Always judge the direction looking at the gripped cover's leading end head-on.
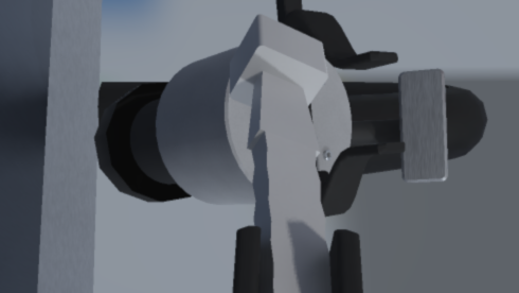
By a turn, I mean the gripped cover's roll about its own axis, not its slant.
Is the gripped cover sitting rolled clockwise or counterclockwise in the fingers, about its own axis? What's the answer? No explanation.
counterclockwise

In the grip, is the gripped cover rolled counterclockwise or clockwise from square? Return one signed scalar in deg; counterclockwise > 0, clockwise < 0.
26
